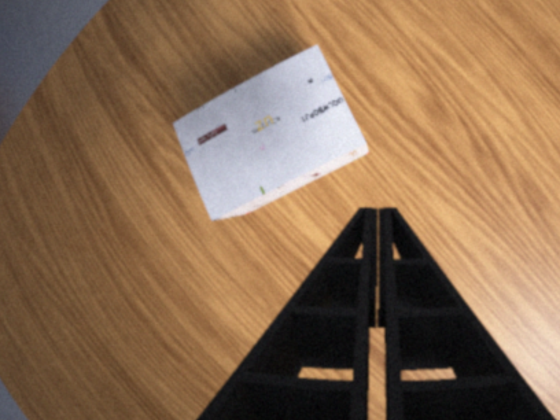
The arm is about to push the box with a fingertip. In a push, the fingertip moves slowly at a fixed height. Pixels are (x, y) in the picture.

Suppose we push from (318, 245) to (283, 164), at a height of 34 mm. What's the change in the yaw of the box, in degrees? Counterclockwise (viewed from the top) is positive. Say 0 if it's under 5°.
0
